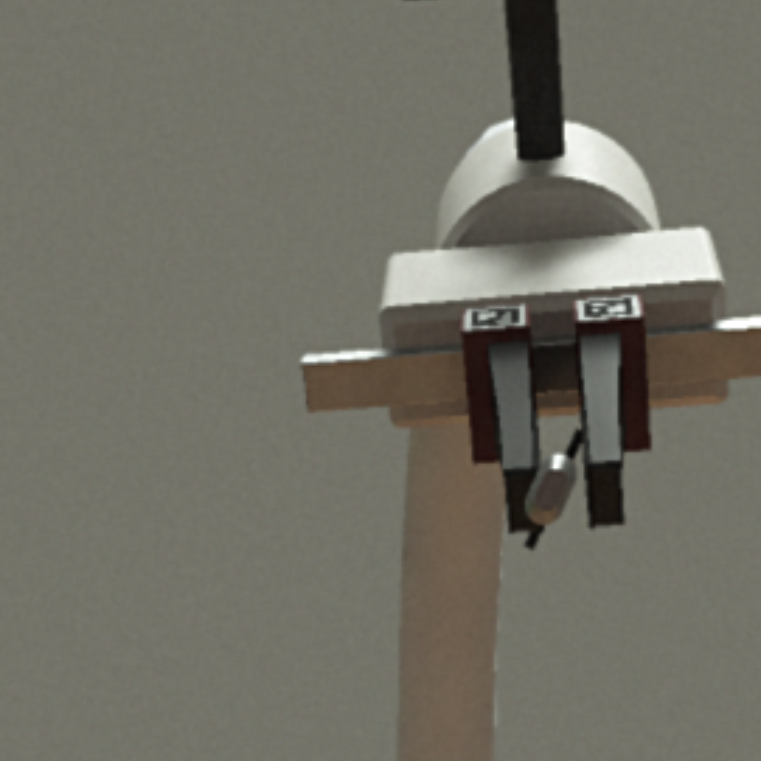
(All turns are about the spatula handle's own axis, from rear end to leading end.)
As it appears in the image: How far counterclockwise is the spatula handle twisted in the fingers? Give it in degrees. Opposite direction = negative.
-28
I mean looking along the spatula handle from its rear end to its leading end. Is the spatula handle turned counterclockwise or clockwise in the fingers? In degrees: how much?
Counterclockwise, 28°
